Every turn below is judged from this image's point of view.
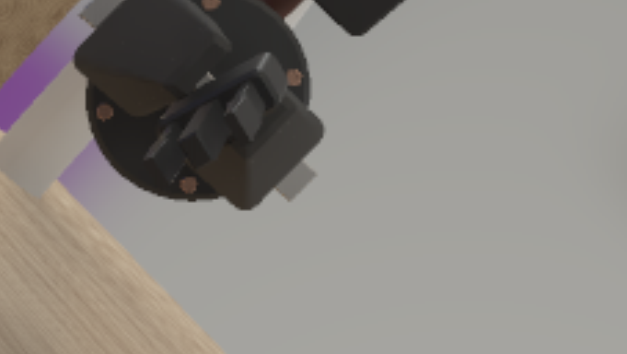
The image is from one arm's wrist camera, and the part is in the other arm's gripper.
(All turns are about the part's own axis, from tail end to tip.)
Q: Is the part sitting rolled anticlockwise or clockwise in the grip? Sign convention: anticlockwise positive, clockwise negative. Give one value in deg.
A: -16
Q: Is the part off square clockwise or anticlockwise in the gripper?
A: clockwise
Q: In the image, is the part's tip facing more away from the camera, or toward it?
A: toward
